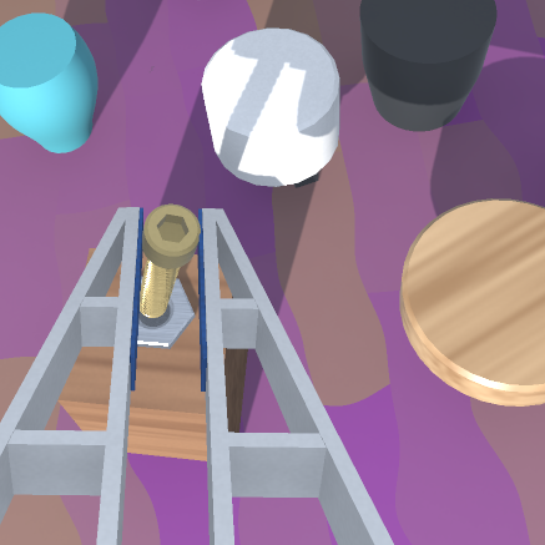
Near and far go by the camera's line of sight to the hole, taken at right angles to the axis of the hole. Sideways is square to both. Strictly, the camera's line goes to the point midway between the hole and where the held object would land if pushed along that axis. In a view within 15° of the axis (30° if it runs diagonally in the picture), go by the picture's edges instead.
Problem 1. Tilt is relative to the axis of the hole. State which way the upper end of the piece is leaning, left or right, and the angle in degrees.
Right, 12 degrees
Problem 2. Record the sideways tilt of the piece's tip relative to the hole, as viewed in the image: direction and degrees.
Left, 12°
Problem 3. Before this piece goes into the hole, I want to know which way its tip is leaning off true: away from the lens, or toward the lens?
Away from the lens
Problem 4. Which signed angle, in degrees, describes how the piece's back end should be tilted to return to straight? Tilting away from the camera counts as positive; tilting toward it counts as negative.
+9°
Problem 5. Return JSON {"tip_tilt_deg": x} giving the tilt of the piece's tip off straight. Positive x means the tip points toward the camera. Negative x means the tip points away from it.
{"tip_tilt_deg": -9}
